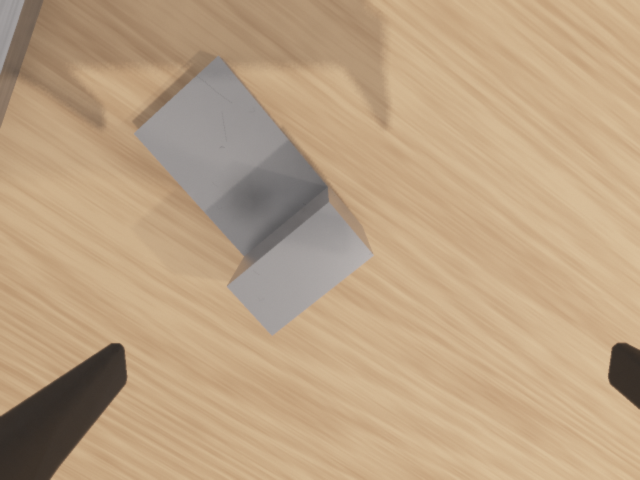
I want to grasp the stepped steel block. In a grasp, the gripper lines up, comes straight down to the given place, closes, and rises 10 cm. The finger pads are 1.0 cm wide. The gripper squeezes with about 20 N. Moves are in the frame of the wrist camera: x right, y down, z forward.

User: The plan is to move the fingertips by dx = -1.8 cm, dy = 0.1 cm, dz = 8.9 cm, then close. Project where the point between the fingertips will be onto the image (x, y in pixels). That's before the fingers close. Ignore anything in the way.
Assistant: (300, 311)

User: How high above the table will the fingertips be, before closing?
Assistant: 2.4 cm

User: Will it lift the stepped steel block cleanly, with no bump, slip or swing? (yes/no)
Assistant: no

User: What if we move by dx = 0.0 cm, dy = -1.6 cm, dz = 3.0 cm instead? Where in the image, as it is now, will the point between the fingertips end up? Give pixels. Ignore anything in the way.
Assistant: (357, 278)

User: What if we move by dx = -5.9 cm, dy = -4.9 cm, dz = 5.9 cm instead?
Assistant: (178, 177)

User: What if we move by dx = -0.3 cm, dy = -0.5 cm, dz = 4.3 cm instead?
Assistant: (345, 312)

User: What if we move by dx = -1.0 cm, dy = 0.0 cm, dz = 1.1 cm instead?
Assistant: (323, 351)
